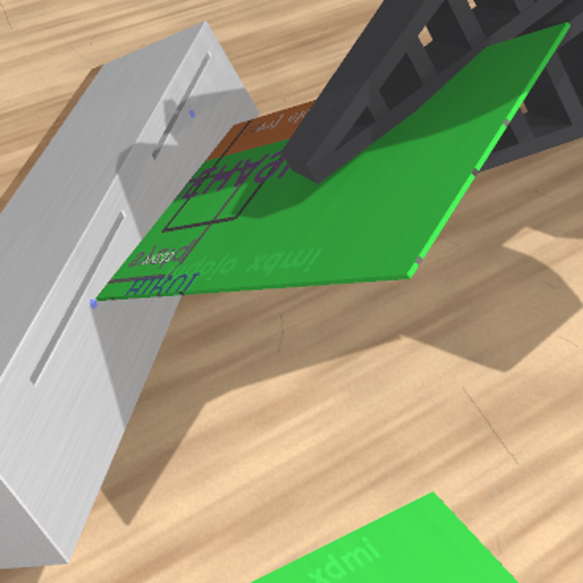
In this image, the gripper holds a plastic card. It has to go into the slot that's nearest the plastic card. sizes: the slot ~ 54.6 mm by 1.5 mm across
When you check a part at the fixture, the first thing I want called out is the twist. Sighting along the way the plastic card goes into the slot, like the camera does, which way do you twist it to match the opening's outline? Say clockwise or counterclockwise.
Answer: clockwise
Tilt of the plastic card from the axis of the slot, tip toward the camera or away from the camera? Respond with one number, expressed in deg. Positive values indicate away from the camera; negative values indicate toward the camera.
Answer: 26.2
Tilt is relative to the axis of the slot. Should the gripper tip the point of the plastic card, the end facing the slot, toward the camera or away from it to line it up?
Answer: Toward the camera
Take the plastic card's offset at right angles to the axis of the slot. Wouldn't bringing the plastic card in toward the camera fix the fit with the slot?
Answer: Yes
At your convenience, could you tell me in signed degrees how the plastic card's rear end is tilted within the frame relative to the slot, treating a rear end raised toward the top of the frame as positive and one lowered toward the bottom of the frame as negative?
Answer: -3.9°
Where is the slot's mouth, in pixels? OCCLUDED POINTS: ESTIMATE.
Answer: (82, 289)
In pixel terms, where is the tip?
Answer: (168, 208)
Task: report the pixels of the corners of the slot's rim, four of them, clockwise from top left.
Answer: (121, 213), (124, 218), (37, 382), (32, 376)
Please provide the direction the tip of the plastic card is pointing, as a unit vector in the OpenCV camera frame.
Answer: [-0.45, 0.14, 0.88]
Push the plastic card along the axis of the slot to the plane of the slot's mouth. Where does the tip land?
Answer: (117, 224)
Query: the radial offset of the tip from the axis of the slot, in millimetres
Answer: 23 mm
